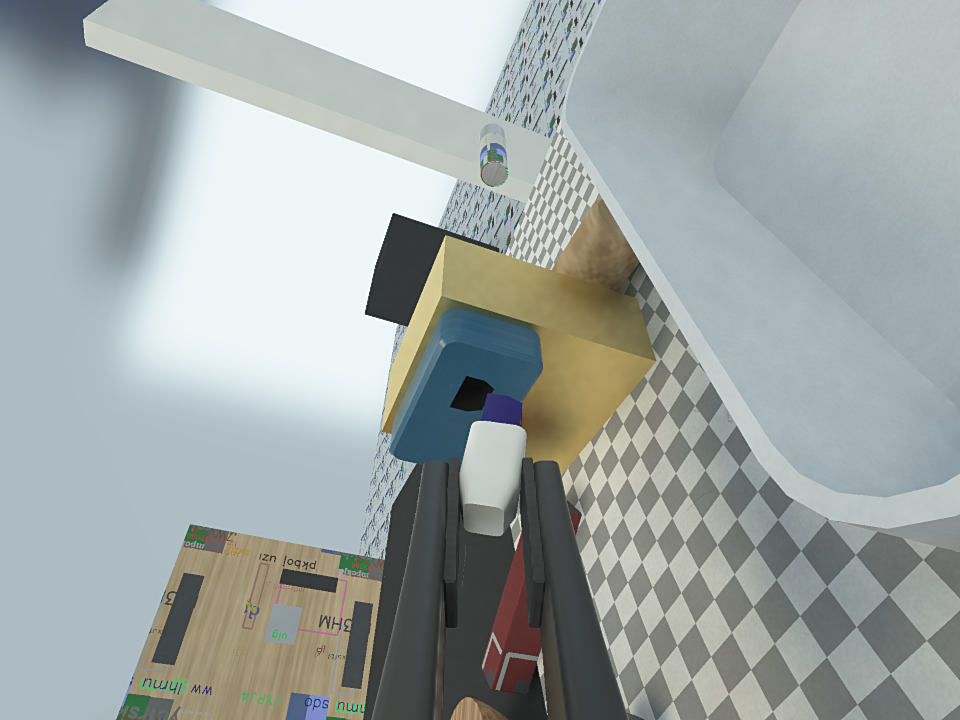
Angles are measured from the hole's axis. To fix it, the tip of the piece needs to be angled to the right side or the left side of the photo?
It needs to be angled to the left side.
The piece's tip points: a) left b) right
b
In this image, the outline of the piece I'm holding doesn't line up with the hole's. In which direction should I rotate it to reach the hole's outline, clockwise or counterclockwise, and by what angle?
Clockwise, 22°.
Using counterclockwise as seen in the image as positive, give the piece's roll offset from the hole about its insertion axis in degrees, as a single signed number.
22
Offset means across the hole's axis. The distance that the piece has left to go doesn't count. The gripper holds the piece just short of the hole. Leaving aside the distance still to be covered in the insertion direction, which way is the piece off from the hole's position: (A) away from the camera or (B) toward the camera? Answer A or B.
B
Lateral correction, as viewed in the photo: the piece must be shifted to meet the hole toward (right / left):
Left
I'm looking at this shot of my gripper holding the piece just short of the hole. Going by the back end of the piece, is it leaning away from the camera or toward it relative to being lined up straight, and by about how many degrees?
Toward the camera, 2°
